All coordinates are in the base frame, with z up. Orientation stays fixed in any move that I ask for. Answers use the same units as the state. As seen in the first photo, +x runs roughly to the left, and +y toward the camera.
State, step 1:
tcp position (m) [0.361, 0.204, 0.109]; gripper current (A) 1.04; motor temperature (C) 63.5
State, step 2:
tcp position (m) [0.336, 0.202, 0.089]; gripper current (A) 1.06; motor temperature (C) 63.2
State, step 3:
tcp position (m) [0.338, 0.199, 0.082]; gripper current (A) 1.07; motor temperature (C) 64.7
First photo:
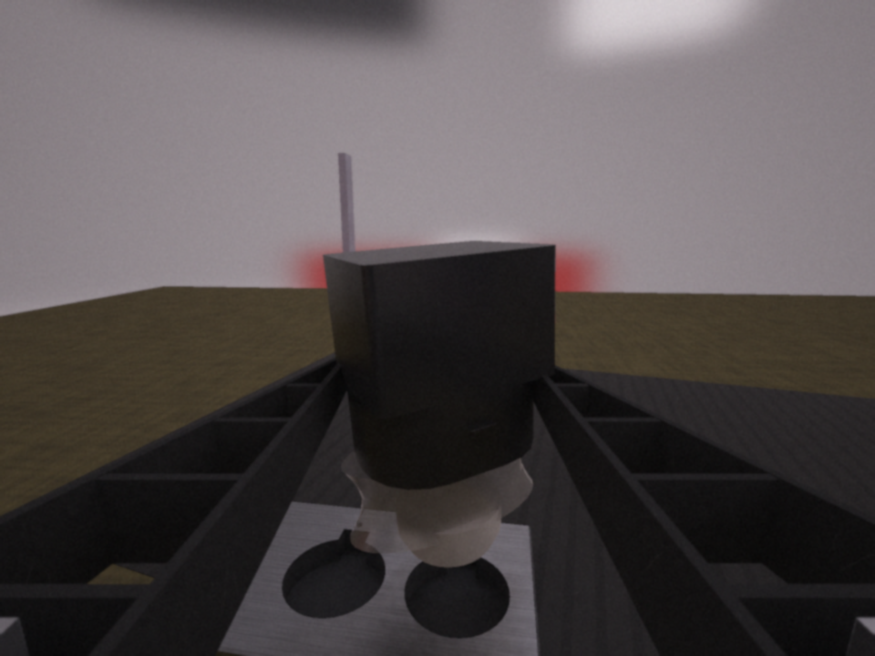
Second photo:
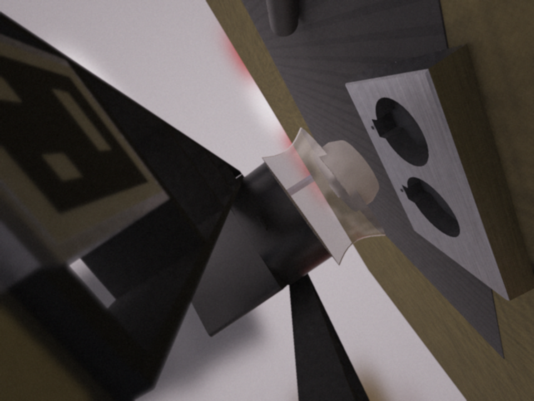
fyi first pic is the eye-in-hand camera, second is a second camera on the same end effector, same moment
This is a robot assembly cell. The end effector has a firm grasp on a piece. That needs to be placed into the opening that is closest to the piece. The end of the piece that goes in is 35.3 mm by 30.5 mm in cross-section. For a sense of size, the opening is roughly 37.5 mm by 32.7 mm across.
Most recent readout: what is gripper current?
1.07 A
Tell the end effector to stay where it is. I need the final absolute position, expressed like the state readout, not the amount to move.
[0.338, 0.199, 0.082]
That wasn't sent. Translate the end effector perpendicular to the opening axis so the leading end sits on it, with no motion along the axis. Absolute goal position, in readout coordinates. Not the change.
[0.336, 0.198, 0.082]
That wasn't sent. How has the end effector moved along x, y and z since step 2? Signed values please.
[0.002, -0.003, -0.007]
